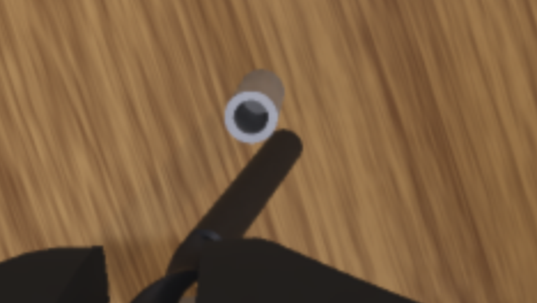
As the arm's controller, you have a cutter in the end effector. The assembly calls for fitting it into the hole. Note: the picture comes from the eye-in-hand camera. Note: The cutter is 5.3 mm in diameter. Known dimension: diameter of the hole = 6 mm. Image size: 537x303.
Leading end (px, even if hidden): (286, 144)
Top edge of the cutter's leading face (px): (285, 131)
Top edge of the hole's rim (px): (251, 100)
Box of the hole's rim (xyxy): [233, 100, 268, 134]
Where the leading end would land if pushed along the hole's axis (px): (292, 111)
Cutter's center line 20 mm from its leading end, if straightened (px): (278, 180)

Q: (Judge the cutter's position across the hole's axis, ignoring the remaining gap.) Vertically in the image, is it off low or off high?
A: High

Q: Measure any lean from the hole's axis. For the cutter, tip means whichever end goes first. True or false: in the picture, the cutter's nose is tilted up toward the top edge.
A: True

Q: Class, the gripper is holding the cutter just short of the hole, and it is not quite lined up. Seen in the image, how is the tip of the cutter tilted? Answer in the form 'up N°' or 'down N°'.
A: up 9°

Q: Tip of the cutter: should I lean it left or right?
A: Left.

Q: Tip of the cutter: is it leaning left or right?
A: Right.
